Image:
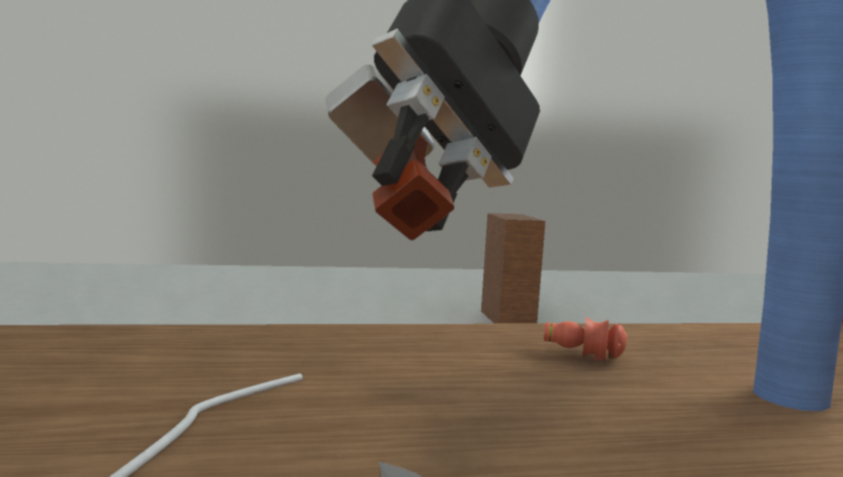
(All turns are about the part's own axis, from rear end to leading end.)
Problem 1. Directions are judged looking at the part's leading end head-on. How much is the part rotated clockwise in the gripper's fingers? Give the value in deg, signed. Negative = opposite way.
-4
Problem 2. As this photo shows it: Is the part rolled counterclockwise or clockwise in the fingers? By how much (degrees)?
counterclockwise, 4 deg
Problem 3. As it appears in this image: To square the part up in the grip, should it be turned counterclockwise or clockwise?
clockwise
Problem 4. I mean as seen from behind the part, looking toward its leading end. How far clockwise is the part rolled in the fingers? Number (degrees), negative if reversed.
4
